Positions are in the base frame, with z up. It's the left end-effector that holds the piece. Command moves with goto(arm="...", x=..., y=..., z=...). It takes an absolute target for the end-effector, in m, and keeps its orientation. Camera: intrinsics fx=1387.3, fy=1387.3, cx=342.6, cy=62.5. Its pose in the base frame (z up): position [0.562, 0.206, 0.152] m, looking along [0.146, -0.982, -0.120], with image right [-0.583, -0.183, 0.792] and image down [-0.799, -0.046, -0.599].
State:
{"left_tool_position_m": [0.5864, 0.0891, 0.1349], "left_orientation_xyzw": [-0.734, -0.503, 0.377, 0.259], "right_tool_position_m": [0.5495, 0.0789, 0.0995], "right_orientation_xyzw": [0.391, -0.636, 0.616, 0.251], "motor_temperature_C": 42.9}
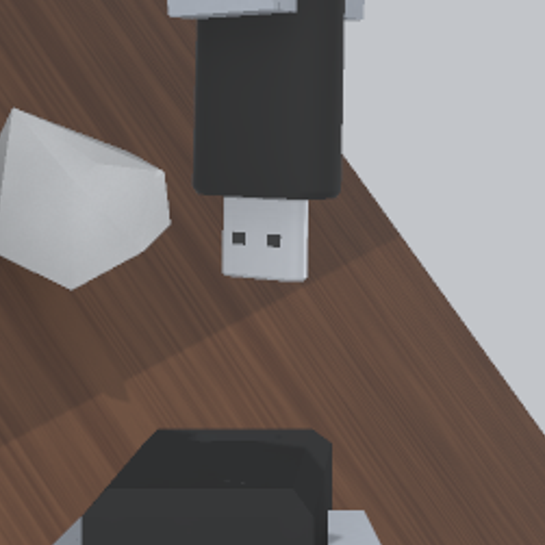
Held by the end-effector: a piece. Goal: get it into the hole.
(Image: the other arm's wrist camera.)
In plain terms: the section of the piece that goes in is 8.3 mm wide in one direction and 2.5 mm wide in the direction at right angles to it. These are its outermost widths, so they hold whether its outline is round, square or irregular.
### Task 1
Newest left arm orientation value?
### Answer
[-0.734, -0.503, 0.377, 0.259]
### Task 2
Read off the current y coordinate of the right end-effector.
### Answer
0.0789
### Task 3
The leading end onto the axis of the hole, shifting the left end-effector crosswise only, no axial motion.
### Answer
goto(arm="left", x=0.5899, y=0.0771, z=0.1300)
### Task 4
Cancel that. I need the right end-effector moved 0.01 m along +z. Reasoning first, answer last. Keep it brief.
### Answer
Now at [0.5495, 0.0789, 0.0995]
Move by [0.0000, 0.0000, 0.0100]
x: 0.5495 + 0.0000 = 0.5495
y: 0.0789 + 0.0000 = 0.0789
z: 0.0995 + 0.0100 = 0.1095
So: goto(arm="right", x=0.5495, y=0.0789, z=0.1095)
